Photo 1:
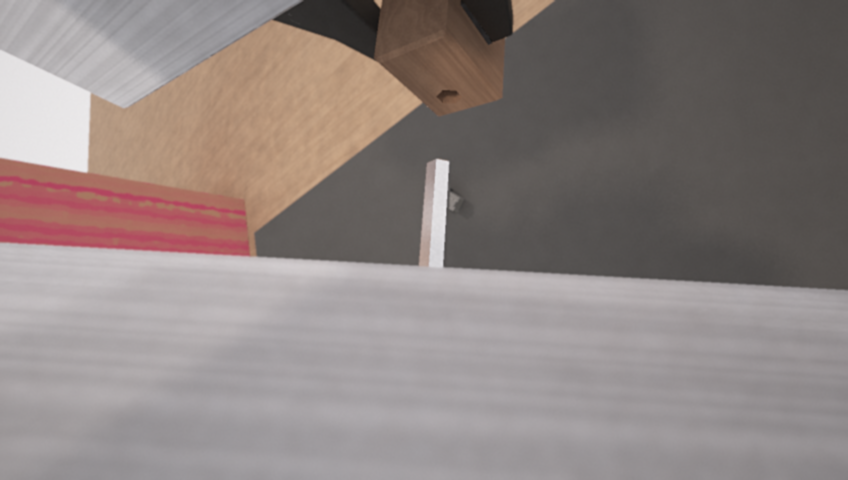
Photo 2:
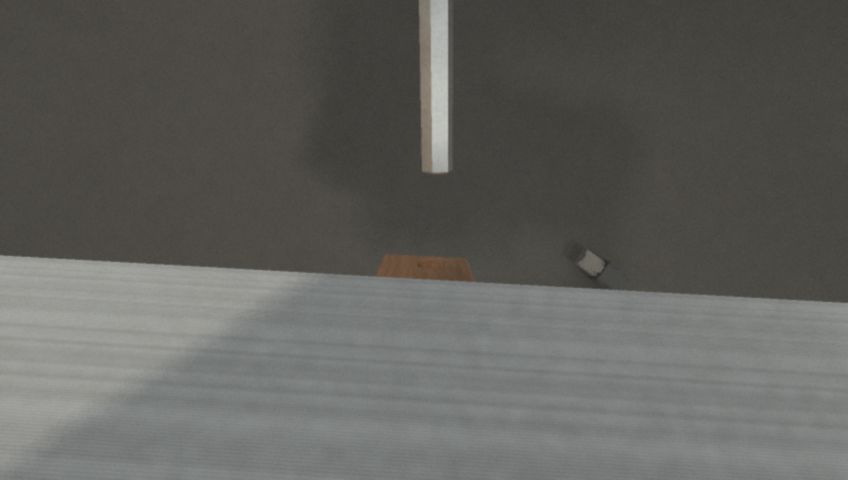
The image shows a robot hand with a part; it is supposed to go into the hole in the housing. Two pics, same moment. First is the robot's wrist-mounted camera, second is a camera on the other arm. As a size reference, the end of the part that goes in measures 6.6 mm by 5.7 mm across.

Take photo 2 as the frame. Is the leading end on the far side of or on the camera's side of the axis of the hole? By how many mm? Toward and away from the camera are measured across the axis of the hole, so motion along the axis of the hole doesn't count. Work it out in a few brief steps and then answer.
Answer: Photo 2: leading end at [437, 172], hole at [431, 264]
Photo 1: leading end at [439, 164], hole at [449, 97]
Let g be the gap along the axis, d the offset away from photo 2's camera, and s the offset to the right in photo 2
s ≈ 0.1 mm
In photo 2 it looks 19.6 mm out along the axis: 0.96 g + 0.28 d = 19.6
In photo 1 it looks -1.1 mm across the axis (right is positive): 0.53 d - 0.85 s = -1.1
Solving: g = 21.0 mm, d = -1.9 mm
Answer: 1.9 mm to the camera's side
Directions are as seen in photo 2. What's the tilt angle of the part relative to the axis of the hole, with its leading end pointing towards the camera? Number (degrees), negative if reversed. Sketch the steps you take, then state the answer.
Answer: Leading end at [437, 172]
30 mm back along its center line: [436, 16]
If it were straight, that would be at [446, 19]
The difference has a component of 3.4 px towards the camera
At about 1.53 px/mm, that's 3.4 / 1.53 = 2.2 mm
Its tail end leans asin(2.2 / 30) = 4° that way, so its leading end points away from the camera
Answer: -4
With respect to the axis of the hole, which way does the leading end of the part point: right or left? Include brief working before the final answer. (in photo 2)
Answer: Leading end at [437, 172]
30 mm back along its center line: [436, 16]
If it were straight, that would be at [446, 19]
The difference has a component of 10.2 px left
At about 5.13 px/mm, that's 10.2 / 5.13 = 2.0 mm
Its tail end leans asin(2.0 / 30) = 4° that way, so its leading end points right
Answer: right
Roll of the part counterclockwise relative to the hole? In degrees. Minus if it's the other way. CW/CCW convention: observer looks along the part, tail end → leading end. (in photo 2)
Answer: -19
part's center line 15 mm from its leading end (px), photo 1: [435, 217]
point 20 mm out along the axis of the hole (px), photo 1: [443, 163]
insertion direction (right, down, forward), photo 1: [0.10, -0.96, 0.25]
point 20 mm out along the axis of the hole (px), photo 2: [436, 176]
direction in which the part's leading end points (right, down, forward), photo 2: [0.03, 0.96, 0.27]
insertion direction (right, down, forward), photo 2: [-0.05, 0.98, 0.21]
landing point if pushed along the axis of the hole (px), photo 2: [431, 267]
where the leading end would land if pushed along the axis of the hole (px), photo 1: [445, 93]
